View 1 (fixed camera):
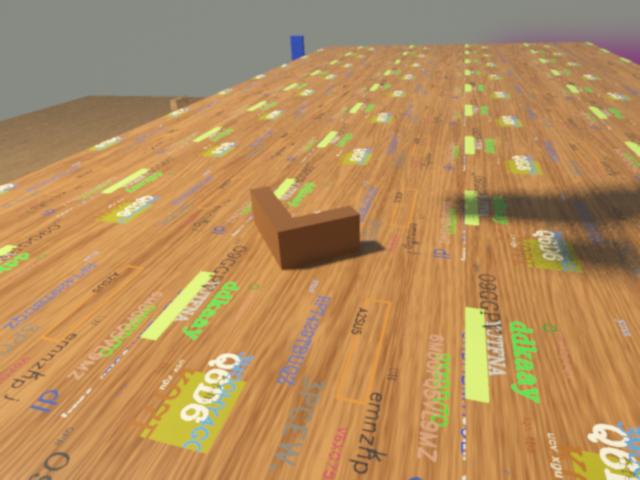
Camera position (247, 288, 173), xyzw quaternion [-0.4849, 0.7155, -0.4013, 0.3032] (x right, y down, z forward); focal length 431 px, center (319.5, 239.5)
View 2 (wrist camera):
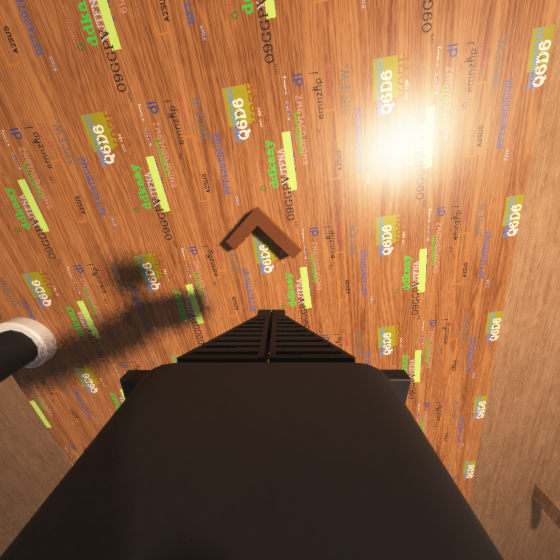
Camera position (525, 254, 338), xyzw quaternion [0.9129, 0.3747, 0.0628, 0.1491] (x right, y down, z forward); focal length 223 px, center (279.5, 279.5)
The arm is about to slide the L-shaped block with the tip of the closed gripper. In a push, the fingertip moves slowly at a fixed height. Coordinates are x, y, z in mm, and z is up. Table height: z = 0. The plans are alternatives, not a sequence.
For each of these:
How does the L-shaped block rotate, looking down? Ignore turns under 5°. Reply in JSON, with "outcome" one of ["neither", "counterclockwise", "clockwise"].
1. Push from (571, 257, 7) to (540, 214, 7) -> {"outcome": "clockwise"}
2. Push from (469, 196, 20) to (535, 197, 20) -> {"outcome": "counterclockwise"}
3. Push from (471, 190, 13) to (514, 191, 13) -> {"outcome": "counterclockwise"}
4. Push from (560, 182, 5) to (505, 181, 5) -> {"outcome": "clockwise"}
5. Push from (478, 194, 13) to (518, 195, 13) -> {"outcome": "counterclockwise"}
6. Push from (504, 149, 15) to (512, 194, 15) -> {"outcome": "clockwise"}
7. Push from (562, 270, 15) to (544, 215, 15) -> {"outcome": "clockwise"}
